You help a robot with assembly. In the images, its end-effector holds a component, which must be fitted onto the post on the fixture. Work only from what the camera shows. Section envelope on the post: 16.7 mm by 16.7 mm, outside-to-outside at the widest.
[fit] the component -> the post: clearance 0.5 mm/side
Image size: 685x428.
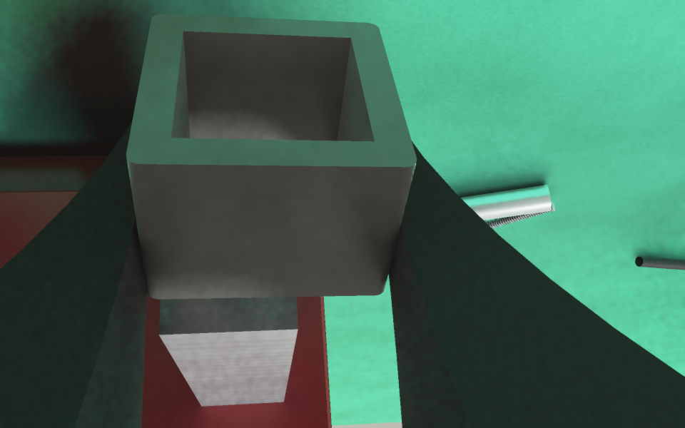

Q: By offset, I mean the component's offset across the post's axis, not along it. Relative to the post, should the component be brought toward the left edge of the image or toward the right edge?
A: It should be brought toward the left edge.
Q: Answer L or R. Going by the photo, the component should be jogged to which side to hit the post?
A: L
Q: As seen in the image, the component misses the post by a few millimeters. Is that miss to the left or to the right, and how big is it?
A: To the right, 5 mm
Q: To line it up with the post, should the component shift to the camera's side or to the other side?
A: the camera's side
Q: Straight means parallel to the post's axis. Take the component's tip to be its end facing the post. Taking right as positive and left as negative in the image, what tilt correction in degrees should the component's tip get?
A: 3°
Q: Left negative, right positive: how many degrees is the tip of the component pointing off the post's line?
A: -3°
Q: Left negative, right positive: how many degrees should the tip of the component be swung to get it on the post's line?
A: 3°
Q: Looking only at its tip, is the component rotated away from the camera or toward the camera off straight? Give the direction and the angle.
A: Toward the camera, 21°
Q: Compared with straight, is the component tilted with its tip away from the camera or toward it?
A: It's tilted with its tip toward the camera.
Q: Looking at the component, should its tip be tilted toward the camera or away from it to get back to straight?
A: away
